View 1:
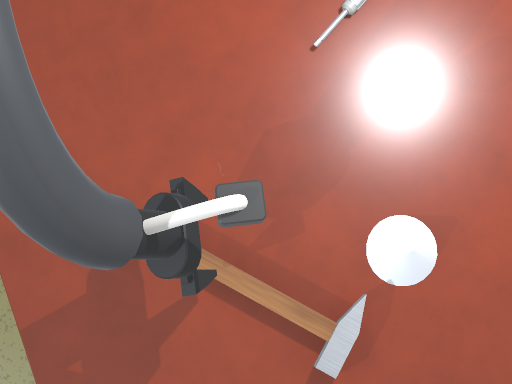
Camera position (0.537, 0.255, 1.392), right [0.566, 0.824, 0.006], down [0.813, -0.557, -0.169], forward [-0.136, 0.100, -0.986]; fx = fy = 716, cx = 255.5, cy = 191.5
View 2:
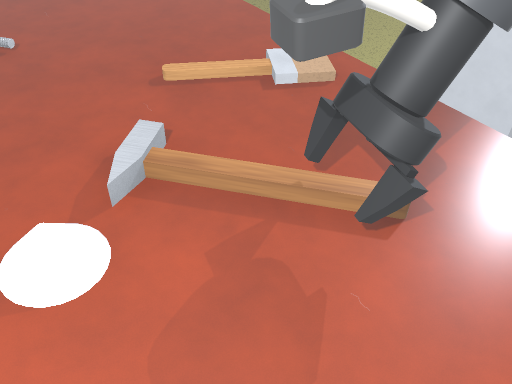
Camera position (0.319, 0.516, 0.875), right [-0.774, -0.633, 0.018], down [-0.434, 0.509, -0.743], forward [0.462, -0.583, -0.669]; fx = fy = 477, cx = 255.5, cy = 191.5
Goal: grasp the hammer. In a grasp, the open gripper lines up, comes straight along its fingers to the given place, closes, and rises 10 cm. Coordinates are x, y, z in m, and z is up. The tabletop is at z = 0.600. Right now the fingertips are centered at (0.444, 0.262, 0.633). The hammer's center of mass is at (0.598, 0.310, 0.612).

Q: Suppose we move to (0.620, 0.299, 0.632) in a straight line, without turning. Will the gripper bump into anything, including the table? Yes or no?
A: No
